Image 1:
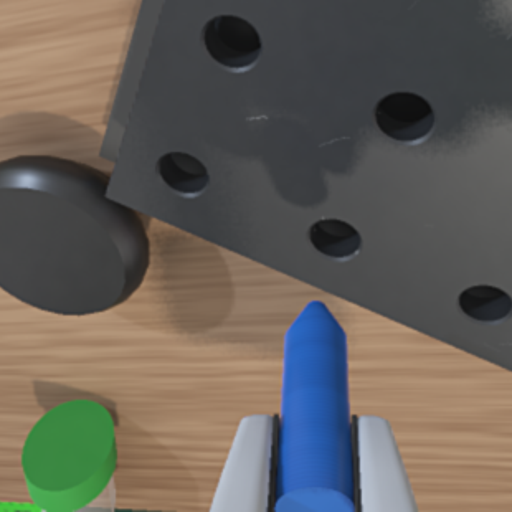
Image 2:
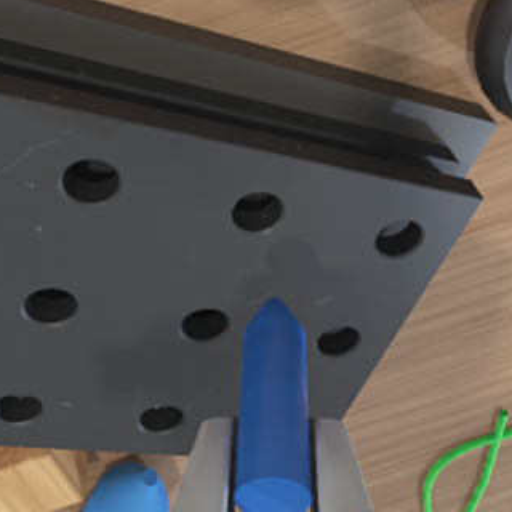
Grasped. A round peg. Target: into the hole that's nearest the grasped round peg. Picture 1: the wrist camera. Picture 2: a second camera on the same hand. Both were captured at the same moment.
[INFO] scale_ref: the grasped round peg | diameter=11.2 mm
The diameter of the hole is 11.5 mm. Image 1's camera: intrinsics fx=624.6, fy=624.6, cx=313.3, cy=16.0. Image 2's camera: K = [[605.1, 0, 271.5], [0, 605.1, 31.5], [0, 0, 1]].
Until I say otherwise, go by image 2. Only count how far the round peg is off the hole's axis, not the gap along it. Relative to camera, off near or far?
Far
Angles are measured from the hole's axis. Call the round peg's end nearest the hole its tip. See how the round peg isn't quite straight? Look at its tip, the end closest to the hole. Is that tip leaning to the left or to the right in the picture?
Right
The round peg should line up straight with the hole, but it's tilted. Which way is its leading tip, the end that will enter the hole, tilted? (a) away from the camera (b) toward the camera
a
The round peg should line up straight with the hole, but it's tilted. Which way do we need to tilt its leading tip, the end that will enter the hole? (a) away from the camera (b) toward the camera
b
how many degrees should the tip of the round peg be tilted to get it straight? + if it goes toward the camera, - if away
+2°
